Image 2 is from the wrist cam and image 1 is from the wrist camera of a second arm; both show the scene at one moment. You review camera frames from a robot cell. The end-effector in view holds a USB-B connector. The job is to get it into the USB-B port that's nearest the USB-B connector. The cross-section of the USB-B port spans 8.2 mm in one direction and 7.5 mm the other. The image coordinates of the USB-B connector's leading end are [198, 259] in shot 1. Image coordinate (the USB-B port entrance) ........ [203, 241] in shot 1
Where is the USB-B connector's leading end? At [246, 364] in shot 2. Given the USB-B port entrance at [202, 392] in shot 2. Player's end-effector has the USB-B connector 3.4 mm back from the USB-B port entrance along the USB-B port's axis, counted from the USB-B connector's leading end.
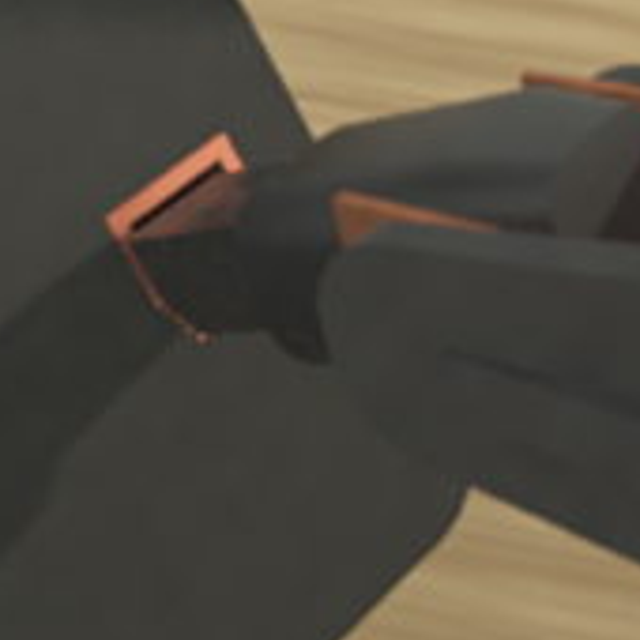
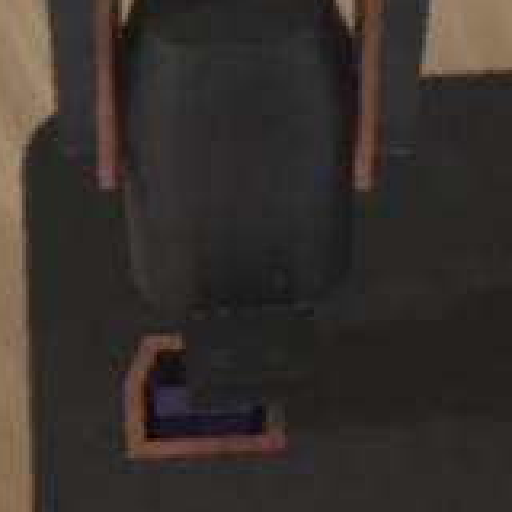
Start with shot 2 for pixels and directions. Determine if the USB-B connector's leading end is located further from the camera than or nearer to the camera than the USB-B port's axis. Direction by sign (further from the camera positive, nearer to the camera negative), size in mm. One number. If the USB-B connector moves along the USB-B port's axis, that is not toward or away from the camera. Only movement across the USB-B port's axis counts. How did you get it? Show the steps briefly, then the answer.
Shot 2: tip at [246, 364], USB-B port at [202, 392]
Shot 1: tip at [198, 259], USB-B port at [203, 241]
Let g be the gap along the axis, d the offset away from shot 2's camera, and s the offset to the right in shot 2
s ≈ 3.0 mm
In shot 2 it looks 1.8 mm out along the axis: 0.57 g + 0.82 d - 0.01 s = 1.8
In shot 1 it looks 1.0 mm across the axis (down is positive): 0.93 d + 0.36 s = 1.0
Solving: g = 3.3 mm, d = -0.1 mm
So: -0.1

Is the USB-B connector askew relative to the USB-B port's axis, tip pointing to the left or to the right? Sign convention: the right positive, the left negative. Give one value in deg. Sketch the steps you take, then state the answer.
Tip at [246, 364]
30 mm back along its center line: [233, 32]
If it were straight, that would be at [253, 39]
The difference has a component of 20.2 px to the left
At about 18.51 px/mm, that's 20.2 / 18.51 = 1.1 mm
Its rear end leans asin(1.1 / 30) = 2° that way, so its tip points to the right
So: +2

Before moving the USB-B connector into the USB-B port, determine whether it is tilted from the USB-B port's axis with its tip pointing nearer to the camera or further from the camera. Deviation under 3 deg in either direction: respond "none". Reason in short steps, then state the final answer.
If it were straight, the USB-B connector would be seen about 35° from end-on
It's seen about 36° from end-on
Its rear end leans 36 - 35 = 1° further from the camera, so its tip points nearer to the camera
So: none

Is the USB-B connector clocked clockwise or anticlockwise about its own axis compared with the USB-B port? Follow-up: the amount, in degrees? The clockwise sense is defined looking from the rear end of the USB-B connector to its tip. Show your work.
Across its tip, its midline runs from [186, 368] to [307, 360]
Matched to the USB-B port, that would run from [186, 369] to [307, 359]
So it's rolled about 1° clockwise
So: clockwise, 1 deg
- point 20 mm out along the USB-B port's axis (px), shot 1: [413, 212]
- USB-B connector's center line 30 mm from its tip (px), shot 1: [575, 211]
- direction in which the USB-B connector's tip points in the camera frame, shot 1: [-0.66, 0.21, 0.72]
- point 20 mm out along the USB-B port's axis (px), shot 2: [200, 199]
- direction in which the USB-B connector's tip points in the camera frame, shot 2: [0.06, 0.48, 0.88]
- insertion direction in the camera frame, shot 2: [0.02, 0.46, 0.89]
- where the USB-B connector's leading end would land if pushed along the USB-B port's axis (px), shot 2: [246, 394]
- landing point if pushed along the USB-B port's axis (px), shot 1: [168, 262]
